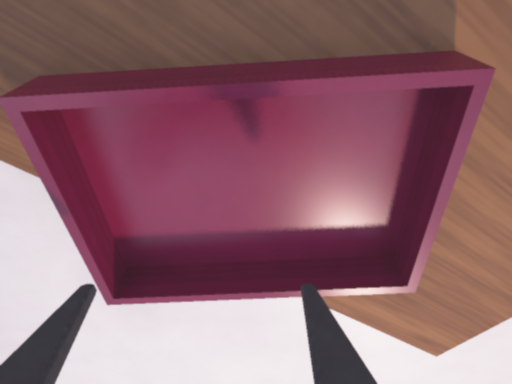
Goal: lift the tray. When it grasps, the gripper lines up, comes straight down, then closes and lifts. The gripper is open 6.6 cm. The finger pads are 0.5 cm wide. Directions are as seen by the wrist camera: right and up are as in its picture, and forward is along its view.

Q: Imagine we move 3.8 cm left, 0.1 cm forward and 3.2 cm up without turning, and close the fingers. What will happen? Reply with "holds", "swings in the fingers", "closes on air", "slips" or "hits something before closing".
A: holds

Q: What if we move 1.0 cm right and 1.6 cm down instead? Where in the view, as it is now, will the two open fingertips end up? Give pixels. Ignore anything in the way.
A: [128, 338] and [333, 338]

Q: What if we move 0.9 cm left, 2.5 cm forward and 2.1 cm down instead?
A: [104, 322] and [269, 322]
